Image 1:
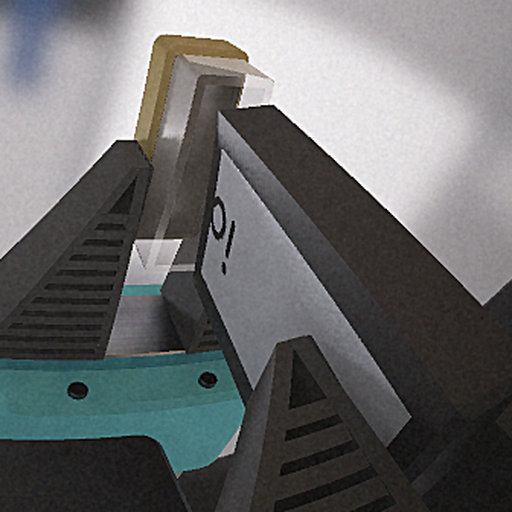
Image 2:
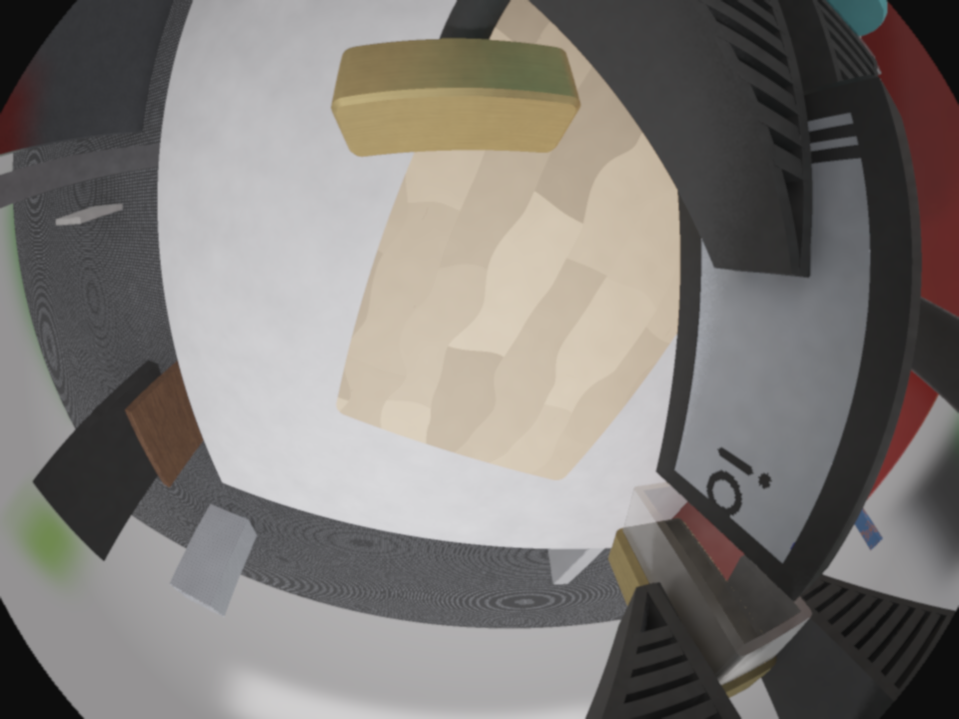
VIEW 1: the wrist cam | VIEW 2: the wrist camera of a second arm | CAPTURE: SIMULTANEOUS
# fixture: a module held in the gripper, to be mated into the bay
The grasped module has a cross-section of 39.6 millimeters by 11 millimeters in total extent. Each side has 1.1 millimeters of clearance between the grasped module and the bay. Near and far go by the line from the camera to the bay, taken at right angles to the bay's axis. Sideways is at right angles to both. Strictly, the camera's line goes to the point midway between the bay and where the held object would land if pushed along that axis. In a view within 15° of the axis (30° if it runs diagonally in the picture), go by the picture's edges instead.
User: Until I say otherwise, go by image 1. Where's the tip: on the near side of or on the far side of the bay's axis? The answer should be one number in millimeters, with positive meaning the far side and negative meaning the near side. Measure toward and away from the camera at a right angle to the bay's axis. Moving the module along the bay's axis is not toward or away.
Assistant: 1.9
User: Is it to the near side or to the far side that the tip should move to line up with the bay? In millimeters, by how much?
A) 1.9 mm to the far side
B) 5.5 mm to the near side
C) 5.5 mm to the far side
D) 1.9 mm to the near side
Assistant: D
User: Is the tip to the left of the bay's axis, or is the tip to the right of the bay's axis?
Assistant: Right
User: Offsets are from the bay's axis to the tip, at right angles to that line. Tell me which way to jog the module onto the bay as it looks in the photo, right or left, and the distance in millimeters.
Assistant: Left, 1.6 millimeters
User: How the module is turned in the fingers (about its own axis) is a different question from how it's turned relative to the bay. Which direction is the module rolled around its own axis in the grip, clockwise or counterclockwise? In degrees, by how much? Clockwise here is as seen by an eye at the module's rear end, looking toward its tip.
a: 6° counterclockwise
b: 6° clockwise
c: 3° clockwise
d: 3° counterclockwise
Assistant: d
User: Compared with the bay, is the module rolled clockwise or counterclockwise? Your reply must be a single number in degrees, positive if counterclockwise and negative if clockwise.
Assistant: 9
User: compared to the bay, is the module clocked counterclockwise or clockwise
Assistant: counterclockwise
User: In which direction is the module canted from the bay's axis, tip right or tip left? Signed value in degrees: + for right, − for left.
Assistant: 2
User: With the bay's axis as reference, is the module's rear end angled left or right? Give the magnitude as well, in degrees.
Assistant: Left, 2°
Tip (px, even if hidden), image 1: (229, 197)
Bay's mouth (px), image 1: (209, 184)
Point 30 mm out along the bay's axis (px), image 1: (277, 279)
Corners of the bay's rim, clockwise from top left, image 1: (205, 84), (265, 88), (209, 263), (154, 265)
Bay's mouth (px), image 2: (715, 545)
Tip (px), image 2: (734, 523)
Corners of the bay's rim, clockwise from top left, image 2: (643, 490), (690, 482), (801, 611), (744, 644)
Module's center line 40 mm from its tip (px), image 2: (790, 288)
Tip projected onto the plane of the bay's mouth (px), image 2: (725, 543)
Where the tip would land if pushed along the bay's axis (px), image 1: (220, 184)
